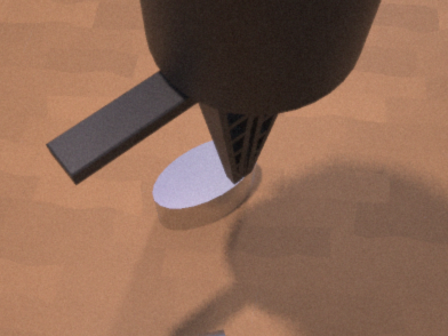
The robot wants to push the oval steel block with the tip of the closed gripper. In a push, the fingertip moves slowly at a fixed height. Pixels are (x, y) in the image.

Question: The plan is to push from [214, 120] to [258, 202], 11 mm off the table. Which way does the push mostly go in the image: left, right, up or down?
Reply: down

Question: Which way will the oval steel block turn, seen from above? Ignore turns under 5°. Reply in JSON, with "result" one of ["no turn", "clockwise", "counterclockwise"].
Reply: {"result": "clockwise"}
